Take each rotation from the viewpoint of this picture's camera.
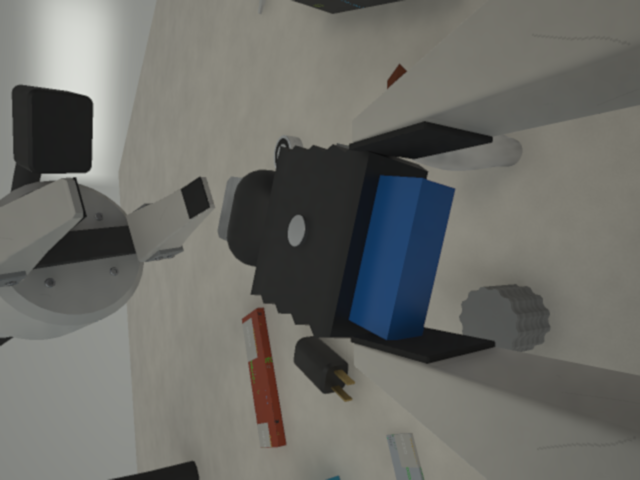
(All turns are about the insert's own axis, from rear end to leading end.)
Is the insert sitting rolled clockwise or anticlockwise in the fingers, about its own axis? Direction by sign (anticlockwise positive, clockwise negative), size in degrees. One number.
-8.3
